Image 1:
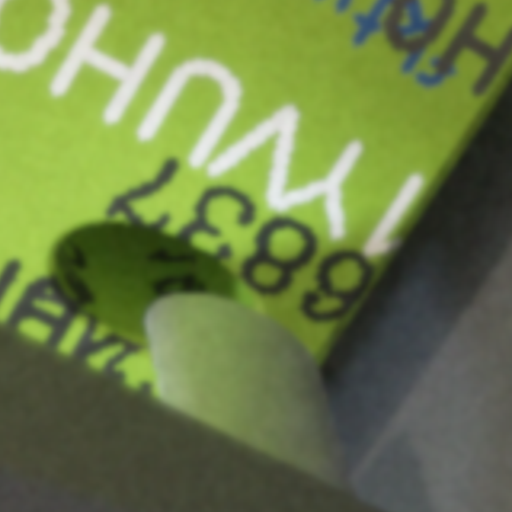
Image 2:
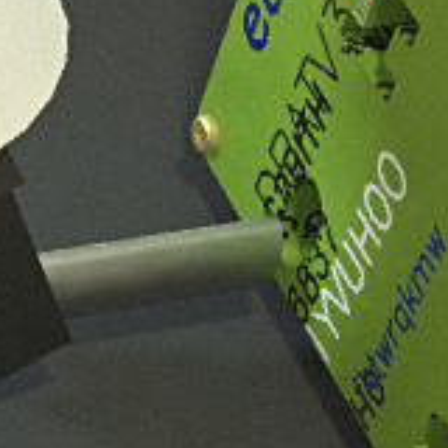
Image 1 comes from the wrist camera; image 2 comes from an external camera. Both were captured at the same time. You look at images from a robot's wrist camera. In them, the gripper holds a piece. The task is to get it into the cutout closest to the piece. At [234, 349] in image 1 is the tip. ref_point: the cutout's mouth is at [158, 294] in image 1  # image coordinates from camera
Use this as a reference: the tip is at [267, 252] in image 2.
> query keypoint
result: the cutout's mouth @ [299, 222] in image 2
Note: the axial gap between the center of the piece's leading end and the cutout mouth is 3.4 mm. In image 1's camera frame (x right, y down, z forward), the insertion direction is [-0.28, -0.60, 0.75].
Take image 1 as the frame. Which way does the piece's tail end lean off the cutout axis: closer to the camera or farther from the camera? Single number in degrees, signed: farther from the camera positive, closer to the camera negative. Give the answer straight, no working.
+1
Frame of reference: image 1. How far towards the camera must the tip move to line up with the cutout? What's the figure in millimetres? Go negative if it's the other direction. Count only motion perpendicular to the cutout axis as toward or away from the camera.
+3.7
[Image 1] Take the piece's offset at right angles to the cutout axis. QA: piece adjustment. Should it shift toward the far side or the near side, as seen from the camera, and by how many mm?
Near side, 3.7 mm
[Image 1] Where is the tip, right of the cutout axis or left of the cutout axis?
Right
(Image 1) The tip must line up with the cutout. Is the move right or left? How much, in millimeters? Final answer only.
Left, 3.9 mm
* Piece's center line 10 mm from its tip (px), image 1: [253, 426]
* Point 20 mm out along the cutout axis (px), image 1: [199, 444]
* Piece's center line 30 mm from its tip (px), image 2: [68, 283]
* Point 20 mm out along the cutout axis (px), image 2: [167, 246]
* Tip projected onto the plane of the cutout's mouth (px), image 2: [288, 248]
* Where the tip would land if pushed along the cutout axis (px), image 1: [226, 325]
